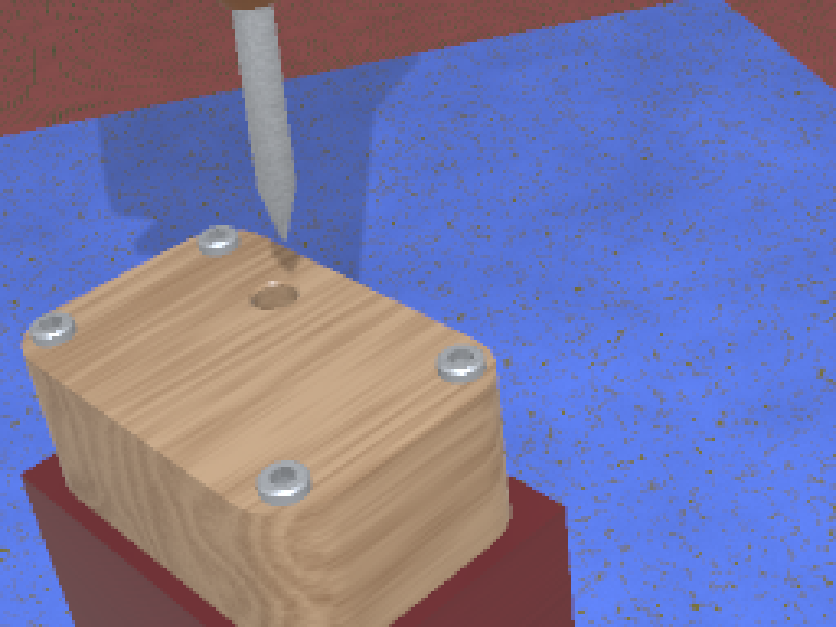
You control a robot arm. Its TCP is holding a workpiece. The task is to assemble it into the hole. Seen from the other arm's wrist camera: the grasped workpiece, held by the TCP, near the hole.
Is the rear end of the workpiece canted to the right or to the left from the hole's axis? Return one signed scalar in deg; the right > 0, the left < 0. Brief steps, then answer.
Bottom at (283, 239)
20 mm back along its center line: (264, 95)
If it were straight, that would be at (256, 101)
The difference has a component of 8.5 px to the right
At about 8.04 px/mm, that's 8.5 / 8.04 = 1.1 mm
Its rear end leans asin(1.1 / 20) = 3° that way, so its bottom points to the left
=> 3
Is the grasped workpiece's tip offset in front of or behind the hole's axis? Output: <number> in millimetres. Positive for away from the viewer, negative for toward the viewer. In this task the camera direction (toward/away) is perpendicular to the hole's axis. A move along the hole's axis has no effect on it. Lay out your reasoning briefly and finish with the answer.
Bottom at (283, 239), hole at (274, 294)
Gap along the axis ≈ 9.2 mm
Pushed straight in, it lands at (295, 297)
Its miss has a component of 6.2 px toward the viewer
Scale that way ≈ 3.87 px/mm
Offset = 6.2 / 3.87 = 1.6 mm
=> -1.6
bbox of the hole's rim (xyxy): [251, 282, 297, 308]
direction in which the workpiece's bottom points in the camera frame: [0.07, 0.87, 0.48]
